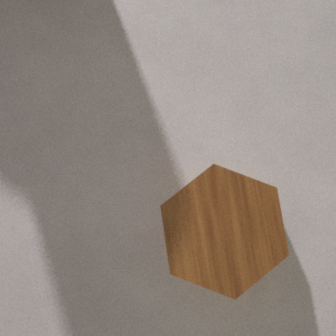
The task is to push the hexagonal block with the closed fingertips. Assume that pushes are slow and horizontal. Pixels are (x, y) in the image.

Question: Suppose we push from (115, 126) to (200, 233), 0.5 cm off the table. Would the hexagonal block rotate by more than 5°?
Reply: Yes
